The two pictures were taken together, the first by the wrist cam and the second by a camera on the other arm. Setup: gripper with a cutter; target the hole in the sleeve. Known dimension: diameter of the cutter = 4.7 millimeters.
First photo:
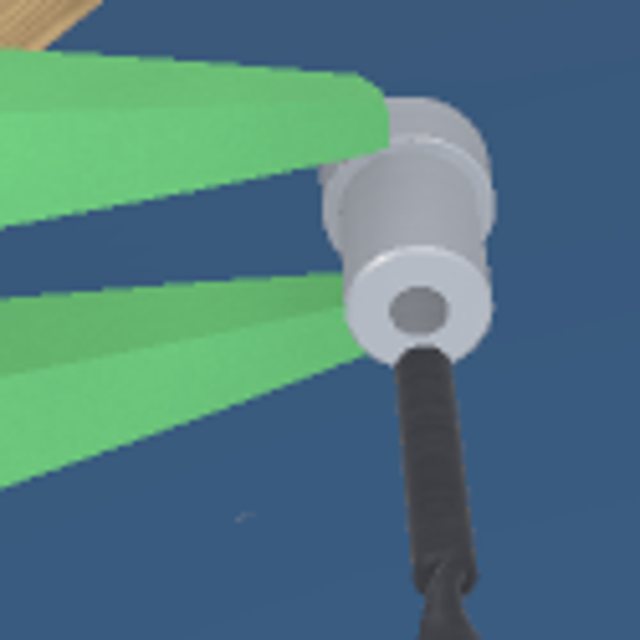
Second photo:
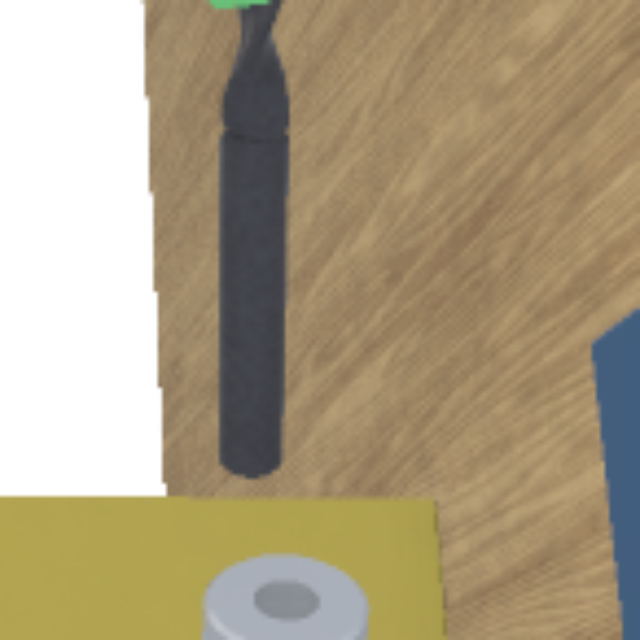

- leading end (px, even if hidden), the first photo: (423,366)
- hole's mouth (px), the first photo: (419,311)
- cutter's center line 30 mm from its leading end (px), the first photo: (447,603)
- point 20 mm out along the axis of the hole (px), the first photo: (433,453)
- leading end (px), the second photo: (250,464)
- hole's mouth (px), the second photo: (286,600)
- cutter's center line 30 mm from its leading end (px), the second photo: (255,96)
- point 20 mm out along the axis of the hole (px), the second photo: (299,380)
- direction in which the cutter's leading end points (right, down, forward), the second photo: [0.02, 0.88, 0.48]
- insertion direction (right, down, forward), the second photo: [-0.01, 0.88, 0.48]
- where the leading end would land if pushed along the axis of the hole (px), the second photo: (244,602)
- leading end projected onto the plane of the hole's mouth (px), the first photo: (414,279)
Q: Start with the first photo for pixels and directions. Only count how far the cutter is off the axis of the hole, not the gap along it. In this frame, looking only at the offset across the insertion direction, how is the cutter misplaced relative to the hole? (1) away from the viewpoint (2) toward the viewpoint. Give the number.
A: 2
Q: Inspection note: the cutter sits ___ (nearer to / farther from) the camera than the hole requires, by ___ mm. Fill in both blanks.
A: Nearer to, 3.3 mm
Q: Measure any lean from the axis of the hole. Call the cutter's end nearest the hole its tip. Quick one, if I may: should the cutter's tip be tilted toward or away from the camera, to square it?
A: Toward
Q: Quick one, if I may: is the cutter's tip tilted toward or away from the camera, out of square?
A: Away
